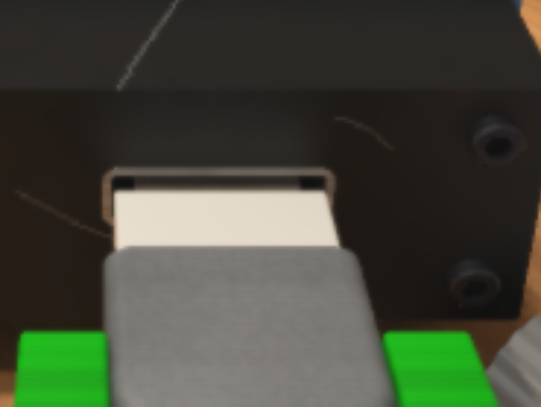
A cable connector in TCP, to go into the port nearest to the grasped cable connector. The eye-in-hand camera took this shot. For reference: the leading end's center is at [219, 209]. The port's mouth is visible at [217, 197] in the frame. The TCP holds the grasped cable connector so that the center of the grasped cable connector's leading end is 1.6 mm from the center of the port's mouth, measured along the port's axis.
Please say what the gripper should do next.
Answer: It's lined up and straight, so guide it straight in.
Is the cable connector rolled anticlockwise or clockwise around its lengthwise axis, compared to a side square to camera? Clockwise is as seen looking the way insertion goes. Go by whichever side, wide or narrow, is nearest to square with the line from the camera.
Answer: Clockwise
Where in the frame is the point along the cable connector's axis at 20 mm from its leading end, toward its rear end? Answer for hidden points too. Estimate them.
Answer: [247, 391]
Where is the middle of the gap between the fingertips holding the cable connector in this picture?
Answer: [242, 373]
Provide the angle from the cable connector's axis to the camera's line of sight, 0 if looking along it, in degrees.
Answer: 44 deg
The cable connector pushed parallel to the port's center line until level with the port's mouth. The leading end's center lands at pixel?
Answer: [217, 197]
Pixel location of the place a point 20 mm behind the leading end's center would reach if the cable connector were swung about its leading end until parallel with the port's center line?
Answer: [247, 392]
